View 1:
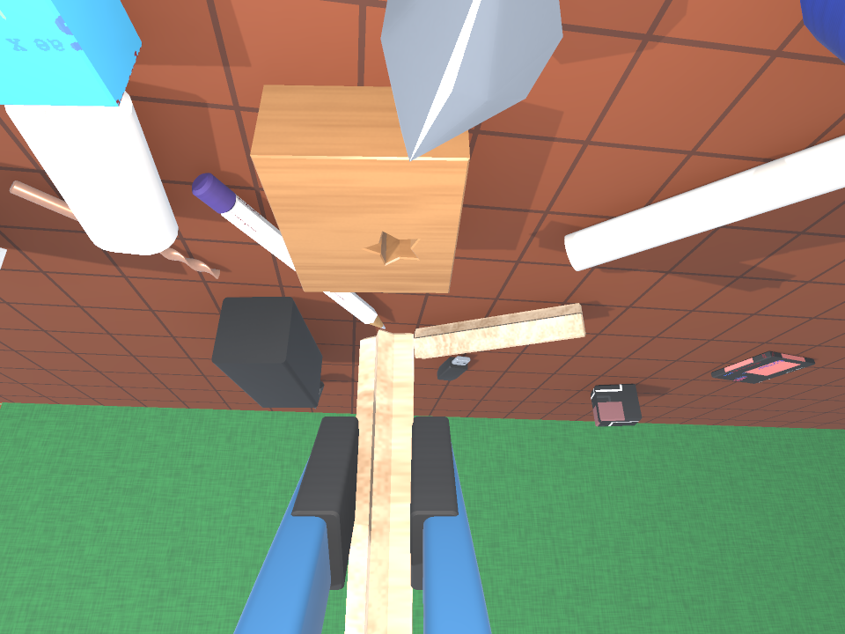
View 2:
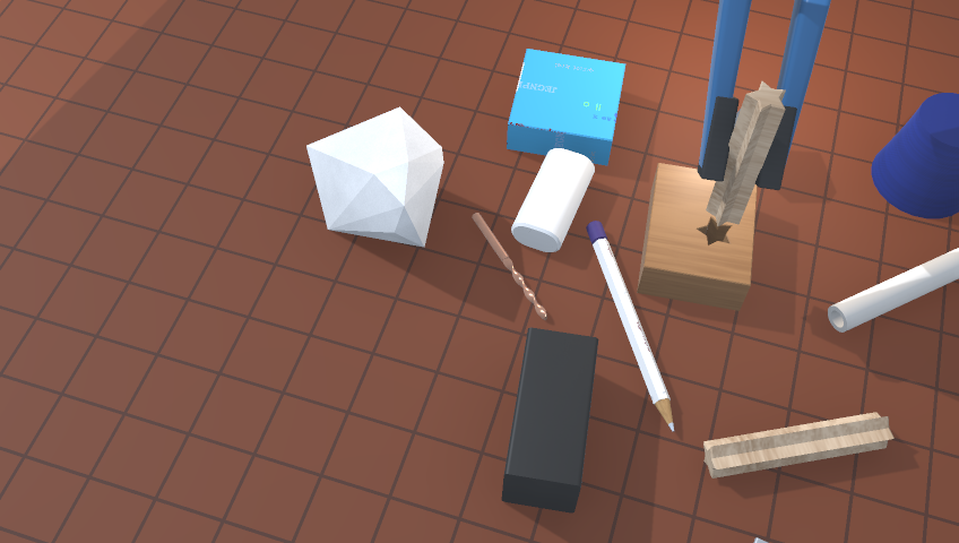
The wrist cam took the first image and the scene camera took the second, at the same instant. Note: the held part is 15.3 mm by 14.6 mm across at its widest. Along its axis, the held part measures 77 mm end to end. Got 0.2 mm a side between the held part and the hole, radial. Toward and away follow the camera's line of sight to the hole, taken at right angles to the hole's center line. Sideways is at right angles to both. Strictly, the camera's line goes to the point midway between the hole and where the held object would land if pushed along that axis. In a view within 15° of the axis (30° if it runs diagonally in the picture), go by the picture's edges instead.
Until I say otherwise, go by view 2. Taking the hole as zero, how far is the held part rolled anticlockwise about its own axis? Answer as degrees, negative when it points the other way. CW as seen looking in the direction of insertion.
1

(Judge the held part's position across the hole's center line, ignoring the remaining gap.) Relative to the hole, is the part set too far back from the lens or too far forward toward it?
Too far forward toward the lens, 7.6 mm.

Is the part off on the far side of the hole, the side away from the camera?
No

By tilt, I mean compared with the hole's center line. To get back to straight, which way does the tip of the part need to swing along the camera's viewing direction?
Toward the camera

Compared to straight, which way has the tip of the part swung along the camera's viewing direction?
Away from the camera
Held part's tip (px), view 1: (390, 338)
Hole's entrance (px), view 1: (393, 249)
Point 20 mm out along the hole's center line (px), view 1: (392, 313)
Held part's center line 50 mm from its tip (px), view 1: (384, 540)
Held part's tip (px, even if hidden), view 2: (724, 214)
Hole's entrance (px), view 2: (715, 231)
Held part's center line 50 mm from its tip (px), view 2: (751, 142)
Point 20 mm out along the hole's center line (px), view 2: (725, 205)
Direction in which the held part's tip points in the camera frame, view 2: [0.00, 0.51, 0.86]
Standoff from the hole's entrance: 23.6 mm
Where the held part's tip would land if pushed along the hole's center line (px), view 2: (712, 245)
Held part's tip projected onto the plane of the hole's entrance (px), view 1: (392, 263)
